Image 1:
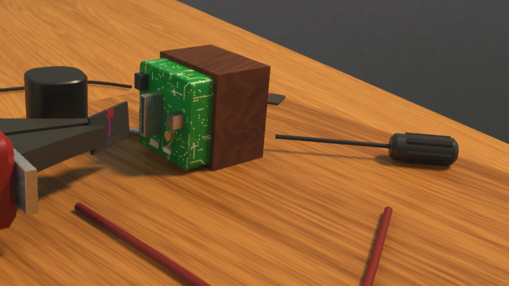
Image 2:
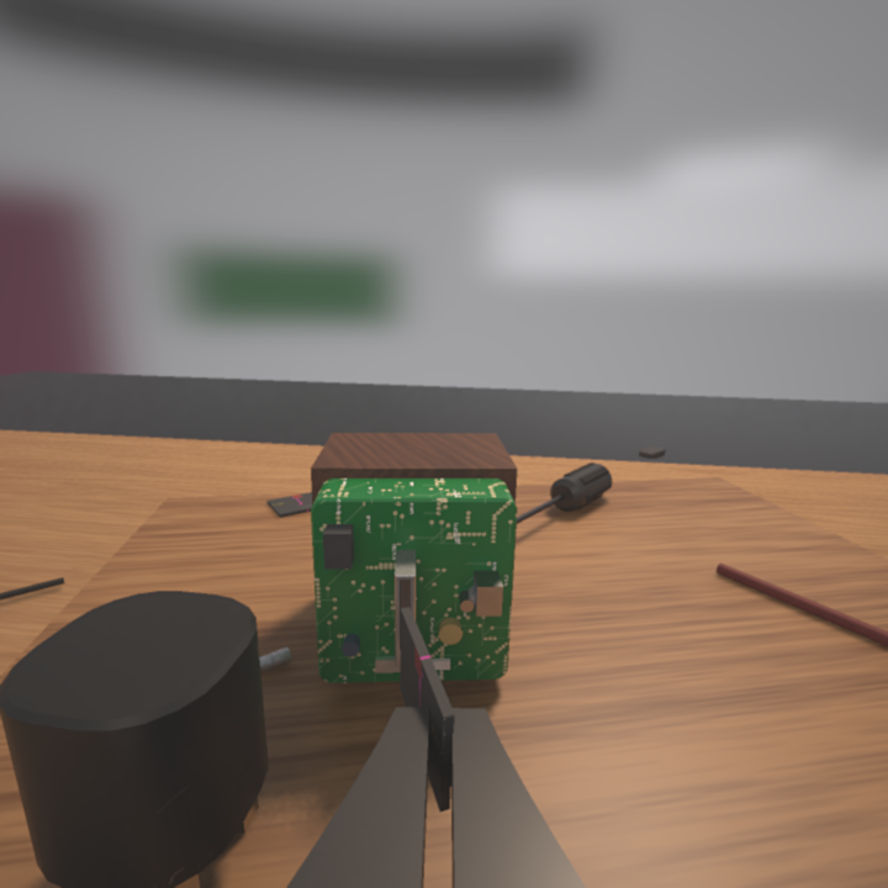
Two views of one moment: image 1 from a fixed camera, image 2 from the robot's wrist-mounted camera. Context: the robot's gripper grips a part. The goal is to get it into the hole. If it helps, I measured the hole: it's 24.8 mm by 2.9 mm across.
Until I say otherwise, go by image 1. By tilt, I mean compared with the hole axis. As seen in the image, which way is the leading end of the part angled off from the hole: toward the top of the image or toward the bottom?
top
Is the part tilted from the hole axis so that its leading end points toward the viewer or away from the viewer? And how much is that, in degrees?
12° away
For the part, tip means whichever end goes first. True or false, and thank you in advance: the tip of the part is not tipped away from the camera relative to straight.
False
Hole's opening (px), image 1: (142, 116)
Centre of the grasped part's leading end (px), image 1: (127, 119)
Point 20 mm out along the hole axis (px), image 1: (114, 121)
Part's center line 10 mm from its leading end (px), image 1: (116, 124)
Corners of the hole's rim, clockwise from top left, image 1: (141, 97), (144, 98), (143, 135), (141, 133)
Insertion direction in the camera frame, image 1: [0.75, -0.19, 0.64]
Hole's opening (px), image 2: (405, 622)
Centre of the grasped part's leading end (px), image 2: (404, 649)
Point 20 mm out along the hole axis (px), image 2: (403, 675)
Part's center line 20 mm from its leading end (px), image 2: (428, 714)
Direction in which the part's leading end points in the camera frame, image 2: [-0.31, -0.33, 0.89]
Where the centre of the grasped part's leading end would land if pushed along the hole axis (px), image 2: (405, 622)
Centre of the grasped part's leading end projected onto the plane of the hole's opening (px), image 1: (142, 116)
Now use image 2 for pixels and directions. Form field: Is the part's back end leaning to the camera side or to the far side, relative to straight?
The back end leans 4° to the far side.
